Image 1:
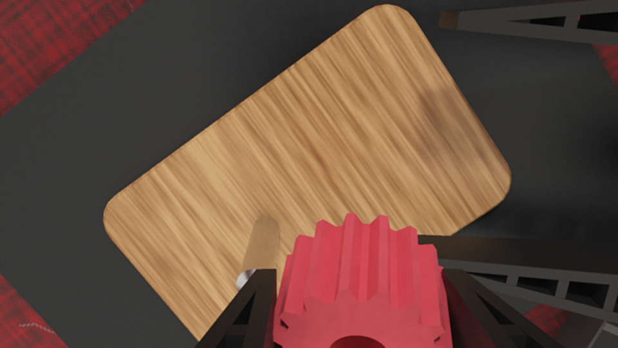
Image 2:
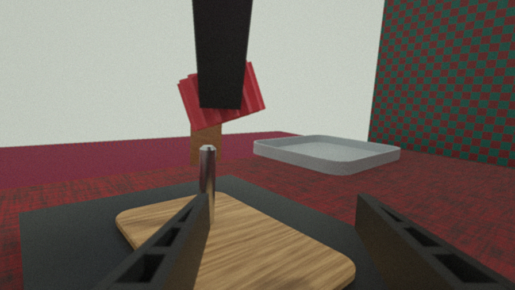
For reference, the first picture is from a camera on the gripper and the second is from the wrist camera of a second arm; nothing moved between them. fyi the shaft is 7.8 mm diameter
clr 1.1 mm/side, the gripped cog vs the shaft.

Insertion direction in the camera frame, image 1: [0.00, -0.24, 0.97]
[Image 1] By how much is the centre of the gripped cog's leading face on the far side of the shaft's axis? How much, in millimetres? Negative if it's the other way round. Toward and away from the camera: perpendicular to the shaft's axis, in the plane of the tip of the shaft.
-10.3
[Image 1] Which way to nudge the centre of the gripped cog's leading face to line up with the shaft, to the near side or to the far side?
Far side
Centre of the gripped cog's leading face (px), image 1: x=362, y=274
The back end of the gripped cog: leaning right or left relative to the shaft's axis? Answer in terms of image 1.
Left
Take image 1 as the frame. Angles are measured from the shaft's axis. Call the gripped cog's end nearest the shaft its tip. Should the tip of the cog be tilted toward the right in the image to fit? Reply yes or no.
no
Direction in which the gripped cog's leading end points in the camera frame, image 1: [0.12, -0.55, 0.82]
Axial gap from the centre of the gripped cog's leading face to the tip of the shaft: 14.7 mm
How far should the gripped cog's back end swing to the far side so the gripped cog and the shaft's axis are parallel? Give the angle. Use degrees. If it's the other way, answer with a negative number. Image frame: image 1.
-20
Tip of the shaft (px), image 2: x=208, y=145
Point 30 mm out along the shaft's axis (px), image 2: x=209, y=81
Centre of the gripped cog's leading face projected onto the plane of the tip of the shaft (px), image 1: x=356, y=246
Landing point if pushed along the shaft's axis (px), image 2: x=228, y=156
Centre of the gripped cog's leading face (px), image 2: x=229, y=120
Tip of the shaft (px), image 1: x=253, y=288
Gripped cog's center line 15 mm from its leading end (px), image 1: x=359, y=338
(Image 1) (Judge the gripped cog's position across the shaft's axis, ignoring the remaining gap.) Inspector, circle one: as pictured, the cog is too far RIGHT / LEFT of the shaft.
Right
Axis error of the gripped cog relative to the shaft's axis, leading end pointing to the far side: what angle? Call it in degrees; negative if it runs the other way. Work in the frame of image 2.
-8
